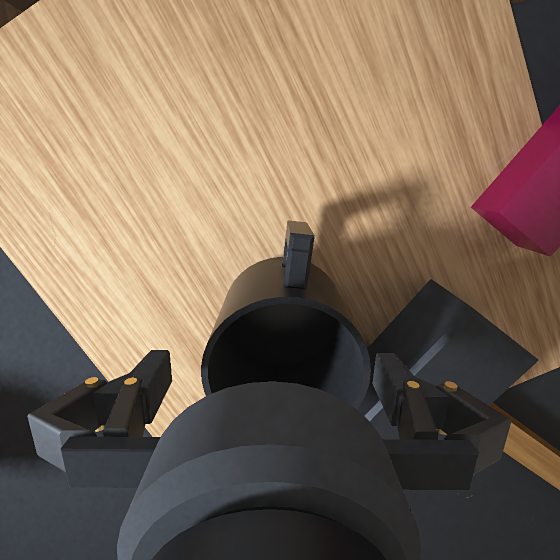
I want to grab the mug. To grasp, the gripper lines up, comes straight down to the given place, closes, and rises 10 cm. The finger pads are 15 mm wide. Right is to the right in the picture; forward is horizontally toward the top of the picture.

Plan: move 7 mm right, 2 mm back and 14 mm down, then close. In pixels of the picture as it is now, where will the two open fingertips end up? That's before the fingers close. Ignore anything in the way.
(193, 354) and (379, 357)

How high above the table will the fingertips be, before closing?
71 mm

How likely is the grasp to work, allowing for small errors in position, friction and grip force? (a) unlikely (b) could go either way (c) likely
c

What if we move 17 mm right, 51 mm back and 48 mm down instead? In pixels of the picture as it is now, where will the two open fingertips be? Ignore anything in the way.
(227, 394) and (373, 395)

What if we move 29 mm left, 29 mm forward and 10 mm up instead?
(88, 320) and (318, 323)
